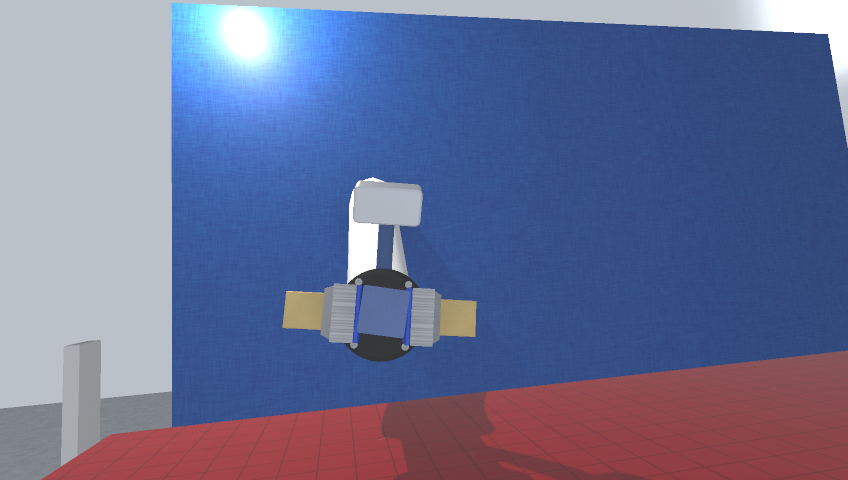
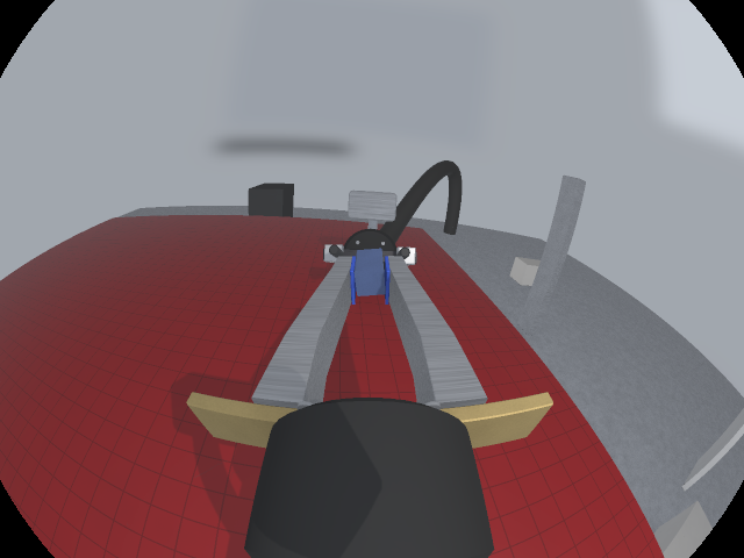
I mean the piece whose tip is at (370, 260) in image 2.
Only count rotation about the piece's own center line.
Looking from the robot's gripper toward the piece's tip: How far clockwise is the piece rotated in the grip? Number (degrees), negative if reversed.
-5
